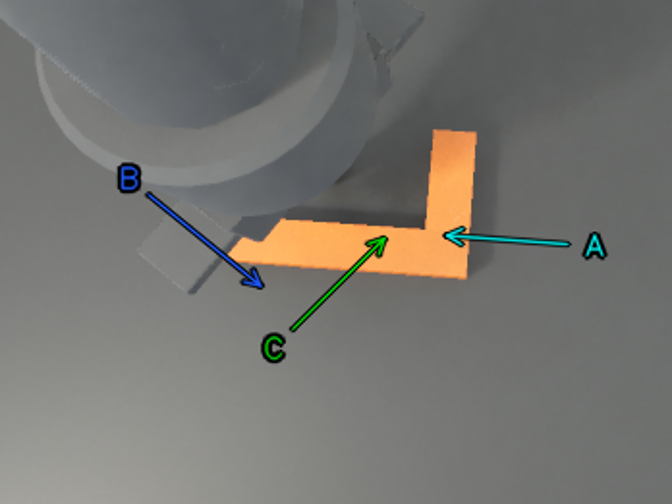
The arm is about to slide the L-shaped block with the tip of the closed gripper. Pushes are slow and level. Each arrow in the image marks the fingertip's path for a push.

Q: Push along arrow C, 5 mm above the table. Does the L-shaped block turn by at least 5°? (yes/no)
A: no
